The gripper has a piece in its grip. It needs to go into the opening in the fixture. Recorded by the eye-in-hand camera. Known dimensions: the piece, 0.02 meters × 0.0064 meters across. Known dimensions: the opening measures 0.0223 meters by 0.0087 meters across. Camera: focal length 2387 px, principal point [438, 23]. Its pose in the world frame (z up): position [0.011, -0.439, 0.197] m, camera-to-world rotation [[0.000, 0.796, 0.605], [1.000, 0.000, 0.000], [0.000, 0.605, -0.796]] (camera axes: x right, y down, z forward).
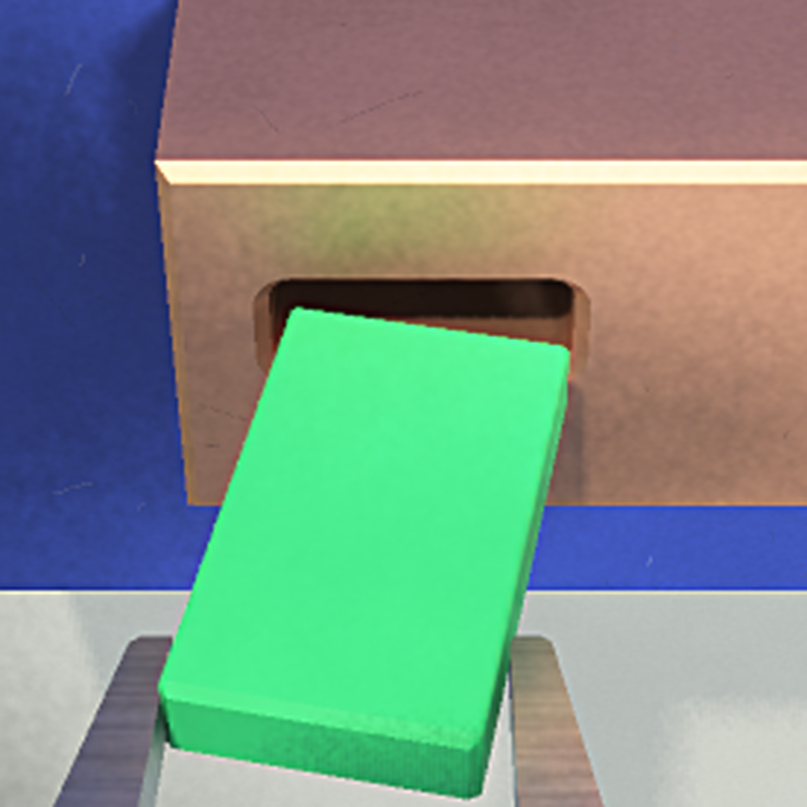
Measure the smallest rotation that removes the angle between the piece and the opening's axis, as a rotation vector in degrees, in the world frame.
[-11, 0, 0]
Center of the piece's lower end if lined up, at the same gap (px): [421, 372]
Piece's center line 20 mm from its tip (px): [368, 568]

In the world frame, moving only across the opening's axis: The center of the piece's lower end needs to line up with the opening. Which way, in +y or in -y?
-y

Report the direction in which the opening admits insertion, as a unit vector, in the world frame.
[0.00, 0.00, -1.00]
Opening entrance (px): [422, 332]

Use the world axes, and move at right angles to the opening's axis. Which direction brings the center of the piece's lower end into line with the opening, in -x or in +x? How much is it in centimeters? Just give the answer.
0.20 cm +x

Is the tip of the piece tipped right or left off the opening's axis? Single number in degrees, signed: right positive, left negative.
11

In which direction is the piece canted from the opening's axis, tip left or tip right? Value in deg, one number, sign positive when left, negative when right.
-11

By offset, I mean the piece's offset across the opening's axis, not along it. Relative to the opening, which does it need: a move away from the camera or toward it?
away

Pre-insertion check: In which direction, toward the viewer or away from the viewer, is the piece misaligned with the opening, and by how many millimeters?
Toward the viewer, 2.0 mm
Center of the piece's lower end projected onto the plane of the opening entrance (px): [430, 312]

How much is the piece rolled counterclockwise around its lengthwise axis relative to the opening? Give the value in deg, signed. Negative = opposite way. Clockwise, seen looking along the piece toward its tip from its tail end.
0
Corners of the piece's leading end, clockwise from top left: [303, 309], [560, 345], [558, 395], [305, 358]
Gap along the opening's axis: 0.40 cm
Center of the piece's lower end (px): [430, 352]
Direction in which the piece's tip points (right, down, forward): [0.20, -0.59, 0.78]
